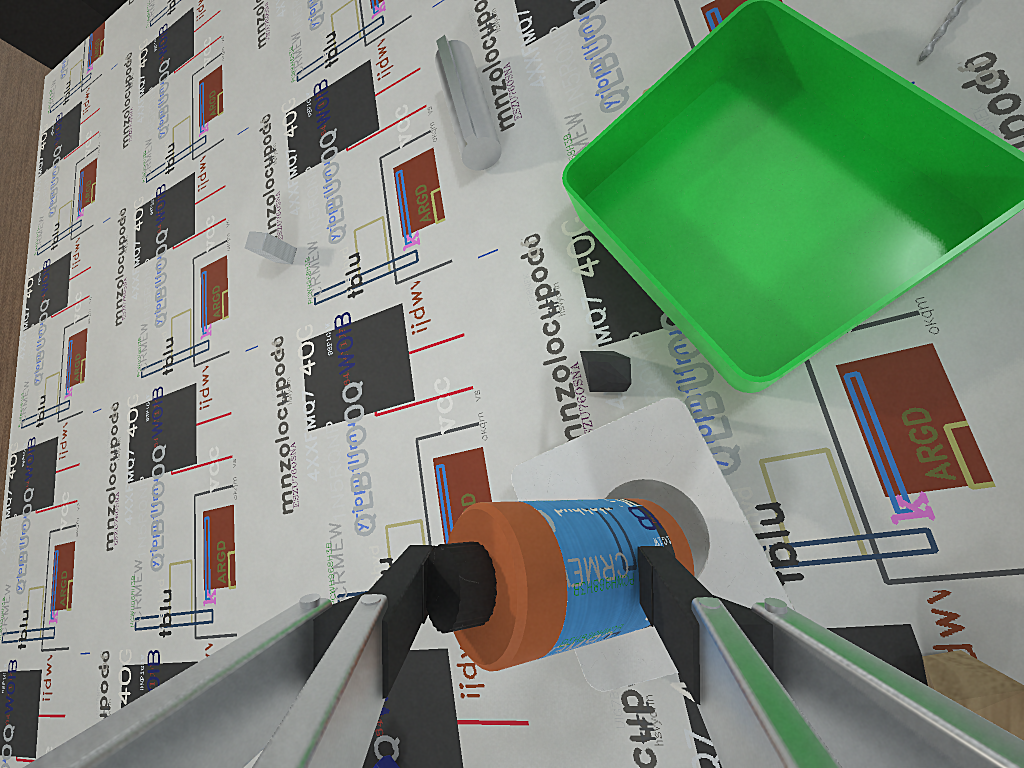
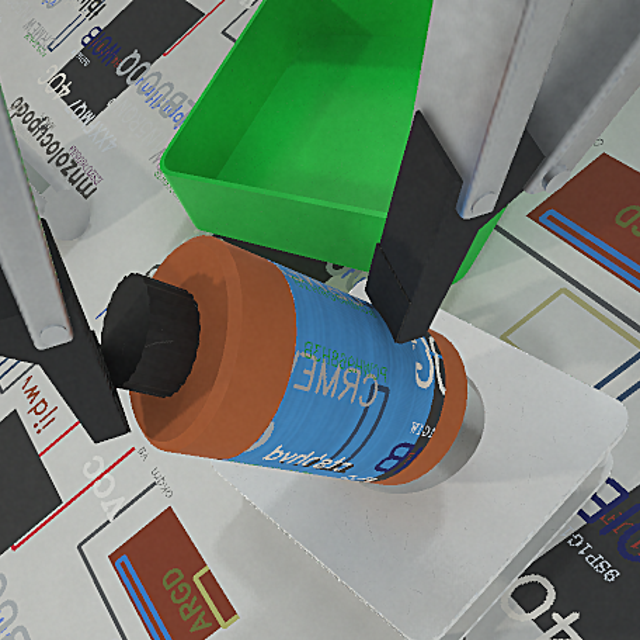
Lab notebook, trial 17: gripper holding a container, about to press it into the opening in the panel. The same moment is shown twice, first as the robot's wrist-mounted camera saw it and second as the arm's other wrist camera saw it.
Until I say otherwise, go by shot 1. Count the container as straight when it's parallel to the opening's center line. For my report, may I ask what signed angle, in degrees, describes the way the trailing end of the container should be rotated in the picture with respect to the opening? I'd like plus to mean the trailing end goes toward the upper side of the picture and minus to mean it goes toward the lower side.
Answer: -2°
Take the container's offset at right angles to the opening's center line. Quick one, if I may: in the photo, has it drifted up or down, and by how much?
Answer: Down, 5.5 mm
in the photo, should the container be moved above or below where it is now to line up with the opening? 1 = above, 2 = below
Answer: 1
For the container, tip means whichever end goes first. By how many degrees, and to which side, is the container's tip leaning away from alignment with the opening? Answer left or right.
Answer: 32 degrees, right
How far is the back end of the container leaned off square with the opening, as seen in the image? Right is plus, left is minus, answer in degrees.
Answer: -32°
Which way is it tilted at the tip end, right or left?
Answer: right
